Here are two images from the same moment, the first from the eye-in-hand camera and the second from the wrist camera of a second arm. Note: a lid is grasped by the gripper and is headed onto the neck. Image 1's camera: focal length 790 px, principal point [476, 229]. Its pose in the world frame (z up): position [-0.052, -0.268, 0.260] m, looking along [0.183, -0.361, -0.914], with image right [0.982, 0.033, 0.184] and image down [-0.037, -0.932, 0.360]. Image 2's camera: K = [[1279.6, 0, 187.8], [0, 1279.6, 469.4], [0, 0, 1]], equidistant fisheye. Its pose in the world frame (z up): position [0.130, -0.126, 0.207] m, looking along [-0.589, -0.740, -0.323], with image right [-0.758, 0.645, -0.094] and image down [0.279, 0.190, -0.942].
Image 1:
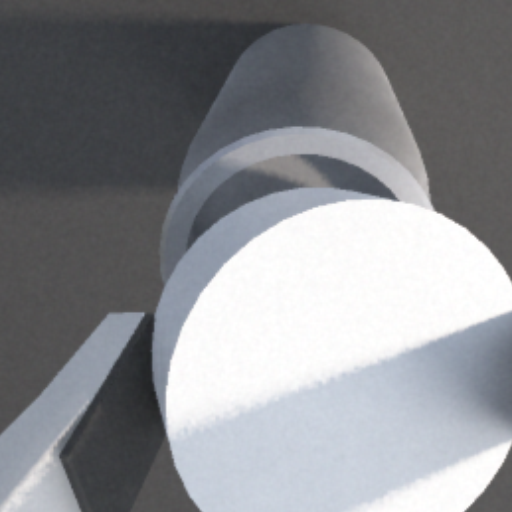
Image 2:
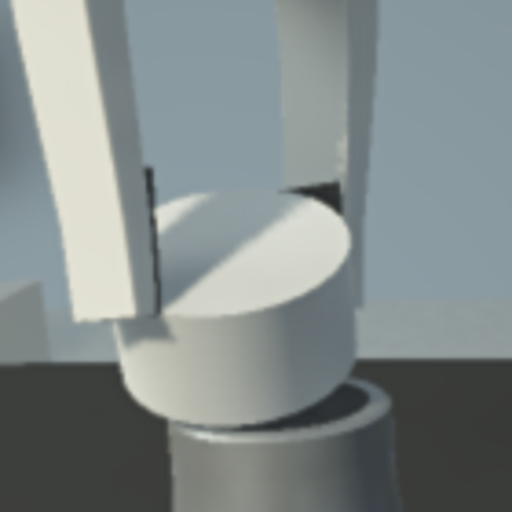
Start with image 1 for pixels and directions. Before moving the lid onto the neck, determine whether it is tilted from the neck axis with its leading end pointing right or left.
Left
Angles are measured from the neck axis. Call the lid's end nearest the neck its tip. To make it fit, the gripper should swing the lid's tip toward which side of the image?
Right
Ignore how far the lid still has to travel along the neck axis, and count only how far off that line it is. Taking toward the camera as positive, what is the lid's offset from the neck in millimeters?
-9.9 mm
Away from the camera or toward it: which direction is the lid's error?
Away from the camera.
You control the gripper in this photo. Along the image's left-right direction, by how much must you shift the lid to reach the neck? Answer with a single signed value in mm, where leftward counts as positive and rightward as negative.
+2.0 mm
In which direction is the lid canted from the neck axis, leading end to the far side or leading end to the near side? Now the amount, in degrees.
Far side, 15°
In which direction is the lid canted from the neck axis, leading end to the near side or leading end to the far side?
Far side
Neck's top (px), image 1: [305, 263]
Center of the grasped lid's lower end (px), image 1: [316, 340]
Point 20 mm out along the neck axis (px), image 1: [303, 315]
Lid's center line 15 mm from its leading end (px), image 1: [341, 363]
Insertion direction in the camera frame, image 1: [-0.18, -0.36, 0.91]
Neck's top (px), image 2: [278, 403]
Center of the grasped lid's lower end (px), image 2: [239, 353]
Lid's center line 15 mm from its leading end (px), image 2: [231, 297]
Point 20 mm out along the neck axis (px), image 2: [271, 315]
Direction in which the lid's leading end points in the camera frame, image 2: [0.14, 0.76, 0.63]
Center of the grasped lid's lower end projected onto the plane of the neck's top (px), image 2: [243, 398]
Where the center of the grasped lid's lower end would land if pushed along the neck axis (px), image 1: [316, 313]
